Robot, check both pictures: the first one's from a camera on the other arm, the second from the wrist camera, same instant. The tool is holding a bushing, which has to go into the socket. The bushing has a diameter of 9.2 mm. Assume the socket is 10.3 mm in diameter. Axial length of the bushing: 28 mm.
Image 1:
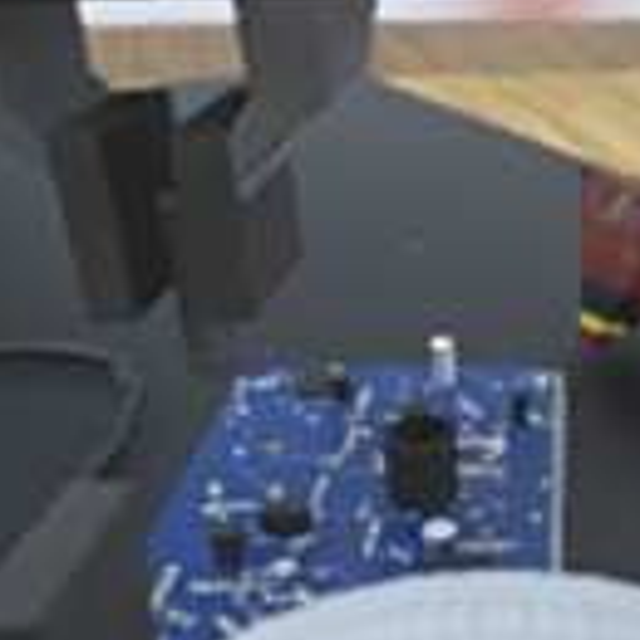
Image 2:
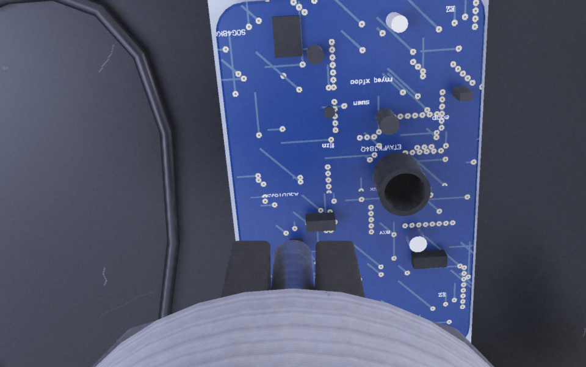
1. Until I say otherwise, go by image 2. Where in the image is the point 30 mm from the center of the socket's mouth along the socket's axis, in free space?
(431, 248)
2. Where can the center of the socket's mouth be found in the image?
(404, 192)
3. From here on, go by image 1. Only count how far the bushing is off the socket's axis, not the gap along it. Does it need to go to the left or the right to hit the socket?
right
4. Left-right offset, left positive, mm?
30 mm
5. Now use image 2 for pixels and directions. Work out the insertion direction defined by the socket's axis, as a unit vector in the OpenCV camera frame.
[0.00, -0.36, 0.93]
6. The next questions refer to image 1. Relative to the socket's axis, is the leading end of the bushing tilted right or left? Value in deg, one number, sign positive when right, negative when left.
0
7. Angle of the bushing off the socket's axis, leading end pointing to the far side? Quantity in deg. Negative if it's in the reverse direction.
0
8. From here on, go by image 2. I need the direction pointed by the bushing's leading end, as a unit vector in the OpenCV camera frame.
[0.00, -0.36, 0.93]
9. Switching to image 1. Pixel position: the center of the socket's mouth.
(418, 430)
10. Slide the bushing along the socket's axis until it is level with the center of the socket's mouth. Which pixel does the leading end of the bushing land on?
(237, 456)
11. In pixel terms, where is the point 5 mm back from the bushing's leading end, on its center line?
(215, 337)
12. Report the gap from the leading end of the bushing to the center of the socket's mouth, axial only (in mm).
17 mm
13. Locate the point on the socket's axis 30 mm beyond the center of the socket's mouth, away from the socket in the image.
(402, 264)
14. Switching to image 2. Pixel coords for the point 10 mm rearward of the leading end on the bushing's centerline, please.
(293, 280)
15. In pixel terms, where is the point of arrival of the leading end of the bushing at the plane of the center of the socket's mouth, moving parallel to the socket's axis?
(293, 226)
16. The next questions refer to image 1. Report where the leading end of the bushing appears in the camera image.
(220, 366)
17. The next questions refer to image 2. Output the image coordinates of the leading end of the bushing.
(293, 257)
